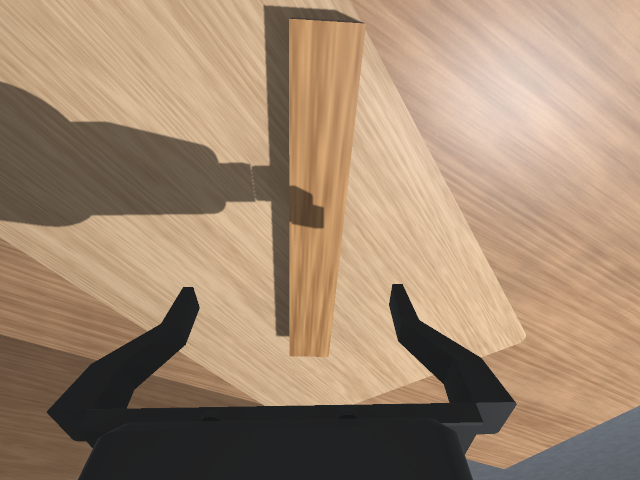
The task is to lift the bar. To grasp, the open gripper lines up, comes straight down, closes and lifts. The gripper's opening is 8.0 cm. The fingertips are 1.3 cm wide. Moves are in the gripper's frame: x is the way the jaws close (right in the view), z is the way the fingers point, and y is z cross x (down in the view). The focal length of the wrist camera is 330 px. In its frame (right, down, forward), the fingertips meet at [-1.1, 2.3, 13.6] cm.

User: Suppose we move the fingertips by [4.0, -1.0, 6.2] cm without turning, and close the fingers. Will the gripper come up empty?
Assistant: Yes
